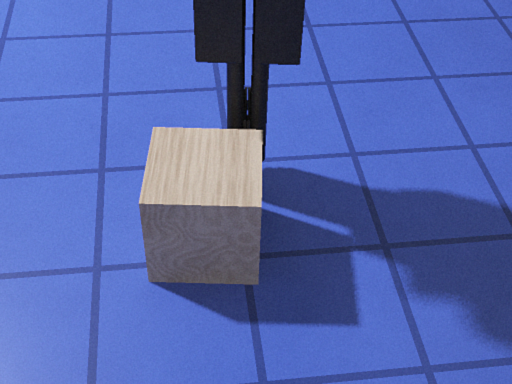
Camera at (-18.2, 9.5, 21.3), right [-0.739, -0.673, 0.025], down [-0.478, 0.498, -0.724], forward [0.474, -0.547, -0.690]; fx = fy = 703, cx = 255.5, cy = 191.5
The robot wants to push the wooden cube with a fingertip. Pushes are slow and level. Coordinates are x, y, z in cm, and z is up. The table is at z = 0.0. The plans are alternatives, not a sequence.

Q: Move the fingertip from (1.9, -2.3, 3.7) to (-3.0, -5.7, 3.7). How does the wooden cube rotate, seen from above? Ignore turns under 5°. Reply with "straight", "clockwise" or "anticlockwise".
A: clockwise

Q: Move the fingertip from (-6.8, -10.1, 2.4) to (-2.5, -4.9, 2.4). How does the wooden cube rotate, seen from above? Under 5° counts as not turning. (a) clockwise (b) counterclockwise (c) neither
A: b

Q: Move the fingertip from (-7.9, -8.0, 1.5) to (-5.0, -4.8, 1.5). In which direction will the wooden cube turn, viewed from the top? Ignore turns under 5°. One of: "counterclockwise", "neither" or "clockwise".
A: neither

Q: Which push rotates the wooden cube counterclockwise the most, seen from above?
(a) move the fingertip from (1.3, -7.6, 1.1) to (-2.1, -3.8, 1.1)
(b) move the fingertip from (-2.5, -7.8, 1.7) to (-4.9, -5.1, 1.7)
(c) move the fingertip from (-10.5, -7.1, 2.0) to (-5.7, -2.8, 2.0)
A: (a)

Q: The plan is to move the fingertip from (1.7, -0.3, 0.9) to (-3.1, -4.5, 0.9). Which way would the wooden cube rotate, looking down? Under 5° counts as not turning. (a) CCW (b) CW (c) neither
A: b

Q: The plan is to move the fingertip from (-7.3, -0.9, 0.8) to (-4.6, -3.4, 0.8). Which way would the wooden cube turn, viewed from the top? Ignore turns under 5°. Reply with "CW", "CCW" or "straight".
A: straight

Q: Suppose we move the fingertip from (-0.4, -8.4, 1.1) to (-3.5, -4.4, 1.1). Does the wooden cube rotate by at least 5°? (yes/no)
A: no

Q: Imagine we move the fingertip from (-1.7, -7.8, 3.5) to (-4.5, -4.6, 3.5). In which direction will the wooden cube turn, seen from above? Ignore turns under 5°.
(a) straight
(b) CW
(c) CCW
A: b

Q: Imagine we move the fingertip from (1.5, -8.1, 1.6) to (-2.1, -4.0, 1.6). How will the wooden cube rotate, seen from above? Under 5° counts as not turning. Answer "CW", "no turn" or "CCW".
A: CCW

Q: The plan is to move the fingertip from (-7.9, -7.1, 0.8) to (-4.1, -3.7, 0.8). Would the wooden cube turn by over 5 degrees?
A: No.

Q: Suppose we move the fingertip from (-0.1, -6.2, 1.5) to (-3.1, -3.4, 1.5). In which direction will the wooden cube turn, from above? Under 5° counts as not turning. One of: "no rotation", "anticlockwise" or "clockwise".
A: anticlockwise
